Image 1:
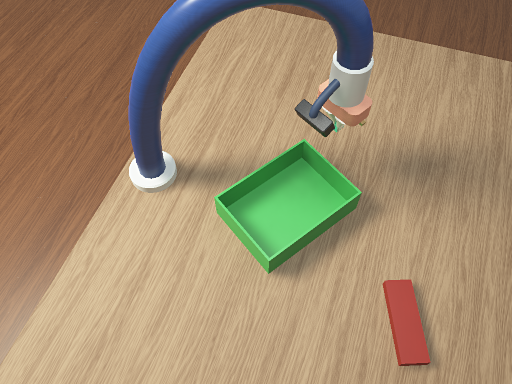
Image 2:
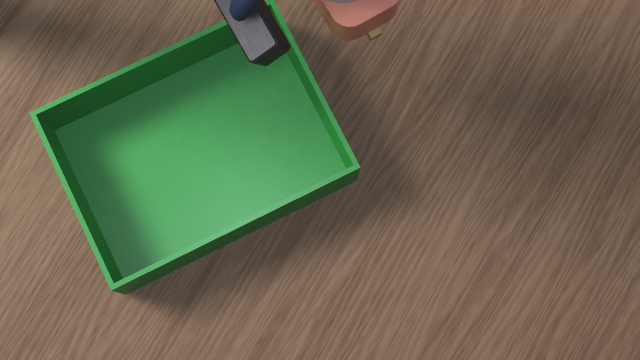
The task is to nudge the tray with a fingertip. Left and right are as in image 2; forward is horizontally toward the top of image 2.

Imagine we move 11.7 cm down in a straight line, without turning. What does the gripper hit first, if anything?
The table
